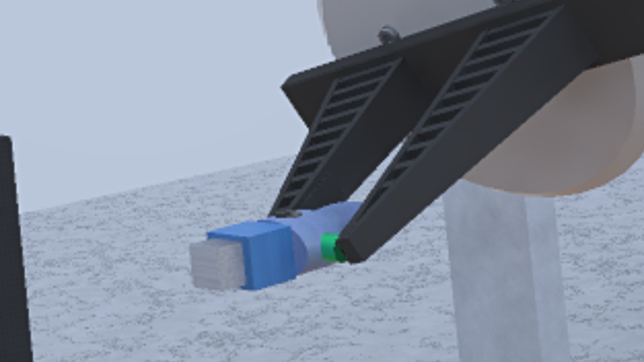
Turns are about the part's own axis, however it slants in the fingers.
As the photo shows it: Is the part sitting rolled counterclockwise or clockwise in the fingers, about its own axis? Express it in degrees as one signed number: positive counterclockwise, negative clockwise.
-14
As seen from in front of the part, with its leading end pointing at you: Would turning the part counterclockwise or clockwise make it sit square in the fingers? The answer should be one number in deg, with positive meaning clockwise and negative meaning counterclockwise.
-14
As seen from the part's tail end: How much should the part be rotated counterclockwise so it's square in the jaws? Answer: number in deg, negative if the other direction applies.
-14
